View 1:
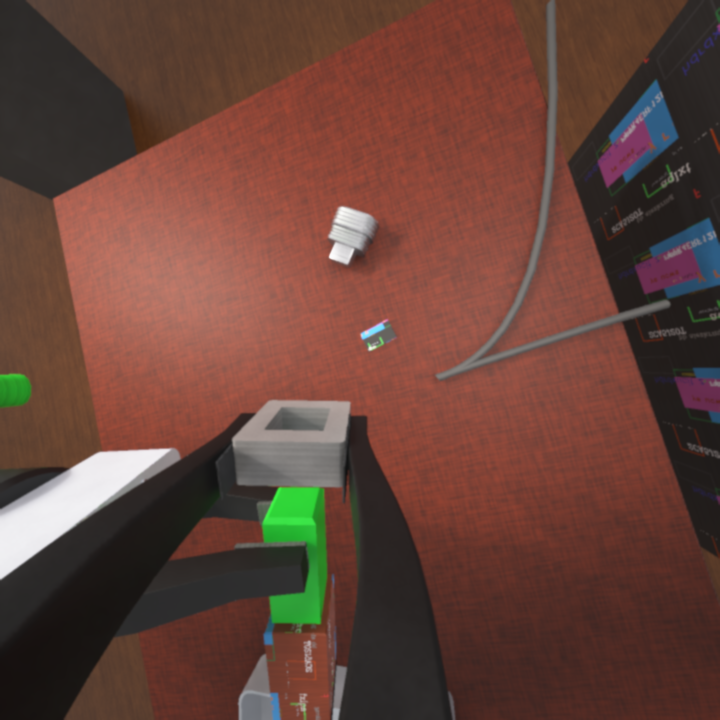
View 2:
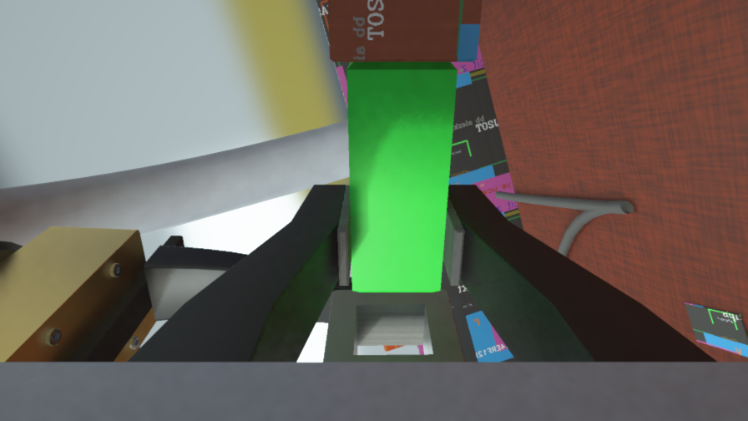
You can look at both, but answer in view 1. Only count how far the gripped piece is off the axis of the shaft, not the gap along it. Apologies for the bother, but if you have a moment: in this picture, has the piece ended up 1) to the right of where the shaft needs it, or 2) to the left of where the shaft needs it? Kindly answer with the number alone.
1
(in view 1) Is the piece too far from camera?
No
